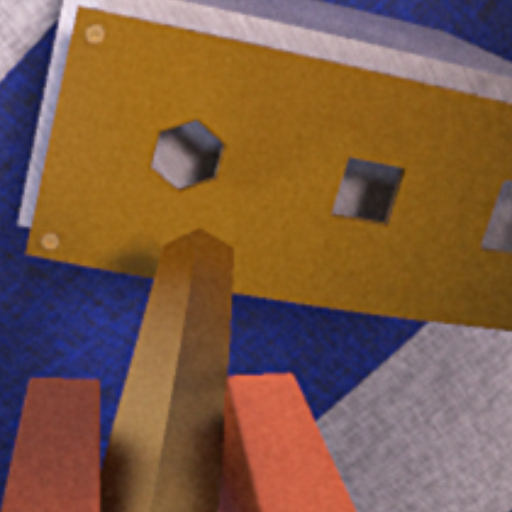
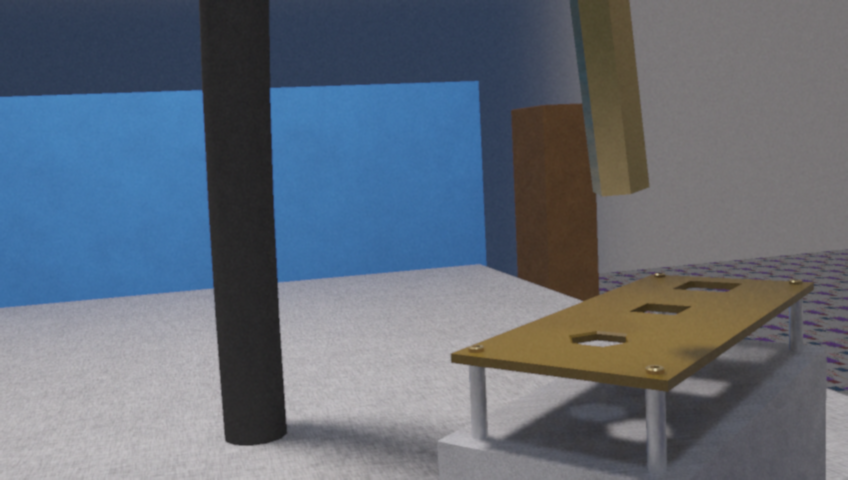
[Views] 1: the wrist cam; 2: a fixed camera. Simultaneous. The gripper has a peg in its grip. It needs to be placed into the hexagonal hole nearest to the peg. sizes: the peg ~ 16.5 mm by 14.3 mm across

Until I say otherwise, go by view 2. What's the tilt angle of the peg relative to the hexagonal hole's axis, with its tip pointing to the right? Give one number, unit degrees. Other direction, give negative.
5
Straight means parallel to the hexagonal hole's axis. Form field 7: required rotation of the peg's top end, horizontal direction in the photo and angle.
Right, 5°
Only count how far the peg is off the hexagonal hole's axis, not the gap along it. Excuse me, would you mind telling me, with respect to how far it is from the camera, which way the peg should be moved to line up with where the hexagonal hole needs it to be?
Farther from the camera
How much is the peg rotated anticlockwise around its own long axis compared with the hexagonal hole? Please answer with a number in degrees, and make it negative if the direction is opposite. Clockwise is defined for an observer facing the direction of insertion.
12
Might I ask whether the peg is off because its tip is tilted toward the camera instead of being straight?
No
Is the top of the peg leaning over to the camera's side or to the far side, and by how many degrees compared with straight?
To the camera's side, 9 degrees.
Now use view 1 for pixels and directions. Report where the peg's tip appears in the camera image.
[198, 265]
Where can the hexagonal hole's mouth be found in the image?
[188, 157]
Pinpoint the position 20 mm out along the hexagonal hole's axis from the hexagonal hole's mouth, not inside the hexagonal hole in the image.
[197, 185]
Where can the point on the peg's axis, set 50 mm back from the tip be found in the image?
[178, 390]
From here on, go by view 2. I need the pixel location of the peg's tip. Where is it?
[621, 189]
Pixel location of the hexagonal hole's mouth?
[599, 338]
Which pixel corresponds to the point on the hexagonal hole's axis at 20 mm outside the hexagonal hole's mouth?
[597, 273]
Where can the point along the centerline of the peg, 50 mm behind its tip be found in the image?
[600, 15]
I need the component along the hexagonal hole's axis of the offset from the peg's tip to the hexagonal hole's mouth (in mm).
45 mm
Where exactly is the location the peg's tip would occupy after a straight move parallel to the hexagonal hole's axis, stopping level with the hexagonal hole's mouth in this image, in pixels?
[624, 341]
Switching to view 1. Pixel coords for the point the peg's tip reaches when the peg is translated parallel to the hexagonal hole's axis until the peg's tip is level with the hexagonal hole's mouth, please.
[178, 187]
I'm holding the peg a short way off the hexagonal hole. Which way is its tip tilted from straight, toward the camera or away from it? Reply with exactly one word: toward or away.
away
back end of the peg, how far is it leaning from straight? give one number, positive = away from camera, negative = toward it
-6°
